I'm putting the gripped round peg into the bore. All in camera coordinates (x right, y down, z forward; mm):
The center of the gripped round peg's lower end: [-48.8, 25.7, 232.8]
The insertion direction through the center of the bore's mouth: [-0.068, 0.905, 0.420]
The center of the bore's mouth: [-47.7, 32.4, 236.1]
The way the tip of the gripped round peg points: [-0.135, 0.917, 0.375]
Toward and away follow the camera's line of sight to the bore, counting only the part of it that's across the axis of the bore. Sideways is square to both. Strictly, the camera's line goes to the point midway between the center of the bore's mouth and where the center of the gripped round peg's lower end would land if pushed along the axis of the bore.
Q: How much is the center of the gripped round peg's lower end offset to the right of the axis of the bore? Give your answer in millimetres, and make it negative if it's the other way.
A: -1.6
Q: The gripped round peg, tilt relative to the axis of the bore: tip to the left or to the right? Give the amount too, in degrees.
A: Left, 4°
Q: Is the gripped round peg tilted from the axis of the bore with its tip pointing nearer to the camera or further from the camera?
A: Nearer
